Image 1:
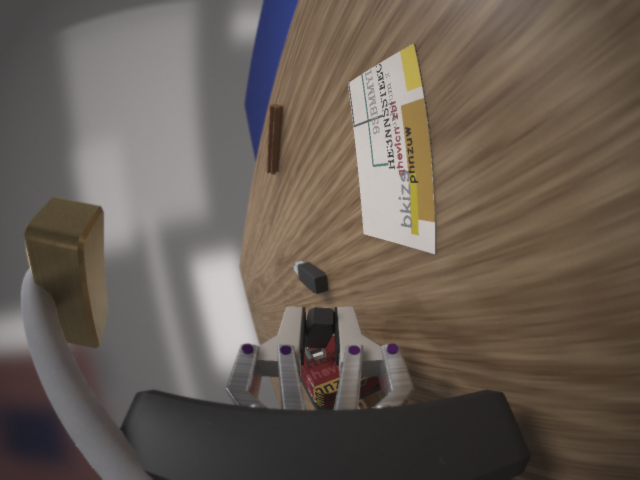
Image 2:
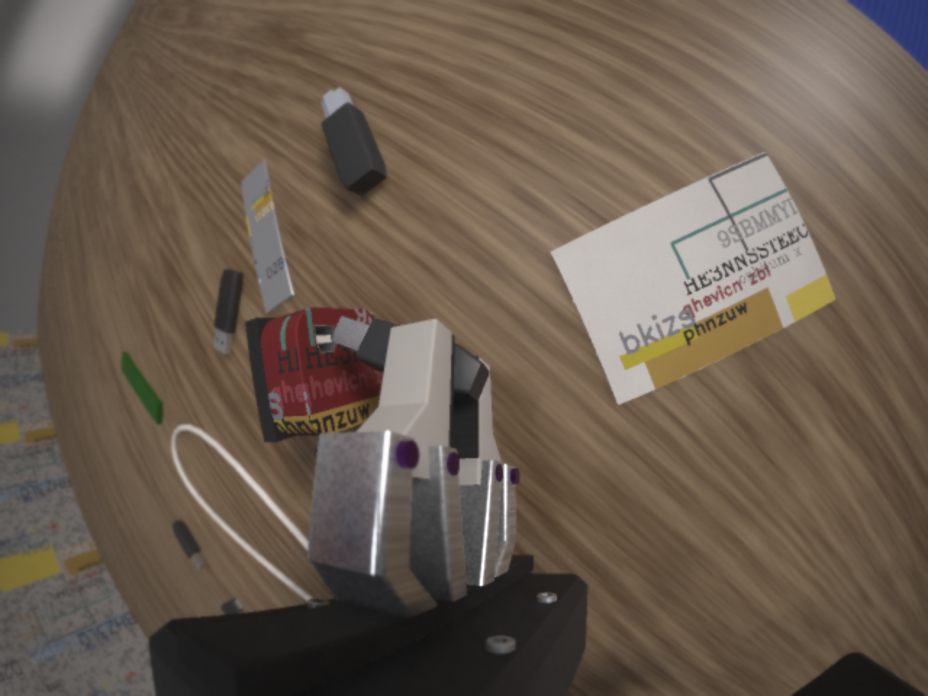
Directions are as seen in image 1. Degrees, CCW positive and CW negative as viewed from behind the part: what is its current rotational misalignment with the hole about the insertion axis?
-24°

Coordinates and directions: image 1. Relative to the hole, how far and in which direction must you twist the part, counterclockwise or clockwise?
Twist it 24° counterclockwise.

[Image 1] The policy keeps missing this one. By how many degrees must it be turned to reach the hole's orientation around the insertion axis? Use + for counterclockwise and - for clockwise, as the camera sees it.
24°

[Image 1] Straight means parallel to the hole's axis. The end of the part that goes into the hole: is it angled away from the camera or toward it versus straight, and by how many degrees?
Away from the camera, 24°

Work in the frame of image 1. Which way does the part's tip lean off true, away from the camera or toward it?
Away

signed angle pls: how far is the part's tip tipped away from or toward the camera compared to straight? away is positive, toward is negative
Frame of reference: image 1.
+24°

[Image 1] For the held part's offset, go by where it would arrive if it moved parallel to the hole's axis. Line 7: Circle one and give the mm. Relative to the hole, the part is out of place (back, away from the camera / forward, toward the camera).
Forward, toward the camera, 1.1 mm

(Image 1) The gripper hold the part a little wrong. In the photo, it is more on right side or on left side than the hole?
Left side

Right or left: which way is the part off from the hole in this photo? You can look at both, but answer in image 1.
It's off to the left.

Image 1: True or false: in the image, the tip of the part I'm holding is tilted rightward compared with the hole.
False
